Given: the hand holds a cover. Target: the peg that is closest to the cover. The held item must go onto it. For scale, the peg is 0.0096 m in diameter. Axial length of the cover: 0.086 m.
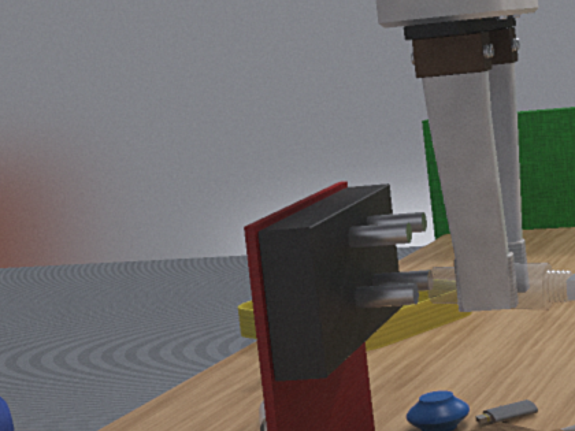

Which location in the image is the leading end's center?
(433, 285)
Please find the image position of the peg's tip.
(430, 279)
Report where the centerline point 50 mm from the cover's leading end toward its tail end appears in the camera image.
(535, 286)
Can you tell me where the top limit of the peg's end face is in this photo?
(430, 269)
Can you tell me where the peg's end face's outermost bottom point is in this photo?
(431, 290)
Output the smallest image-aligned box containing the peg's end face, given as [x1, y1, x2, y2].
[427, 269, 433, 290]
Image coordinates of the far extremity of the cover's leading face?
(440, 284)
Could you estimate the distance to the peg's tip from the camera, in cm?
61.2 cm
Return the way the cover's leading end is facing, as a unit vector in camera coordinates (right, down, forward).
[-0.96, 0.04, 0.27]
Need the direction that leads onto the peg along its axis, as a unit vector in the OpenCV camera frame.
[-0.98, 0.10, 0.16]
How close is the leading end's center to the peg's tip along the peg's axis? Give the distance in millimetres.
2.4 mm
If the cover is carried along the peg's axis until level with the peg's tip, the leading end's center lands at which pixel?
(429, 285)
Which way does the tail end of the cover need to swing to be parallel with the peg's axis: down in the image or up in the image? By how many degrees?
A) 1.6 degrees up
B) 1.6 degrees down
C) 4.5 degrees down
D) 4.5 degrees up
D
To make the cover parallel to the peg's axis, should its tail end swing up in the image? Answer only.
Yes
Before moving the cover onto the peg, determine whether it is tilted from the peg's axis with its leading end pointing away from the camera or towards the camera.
Away
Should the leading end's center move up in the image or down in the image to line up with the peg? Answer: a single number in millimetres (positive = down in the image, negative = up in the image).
-2.5
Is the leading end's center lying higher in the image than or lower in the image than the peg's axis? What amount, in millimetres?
Lower, 2.5 mm
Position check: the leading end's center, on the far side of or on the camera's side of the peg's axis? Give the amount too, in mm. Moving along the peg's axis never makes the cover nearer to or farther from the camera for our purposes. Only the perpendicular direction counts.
Hard to tell from this view: probably between 7.0 mm to the camera's side and 4.0 mm to the far side. I'd look again from closer, or from another side.
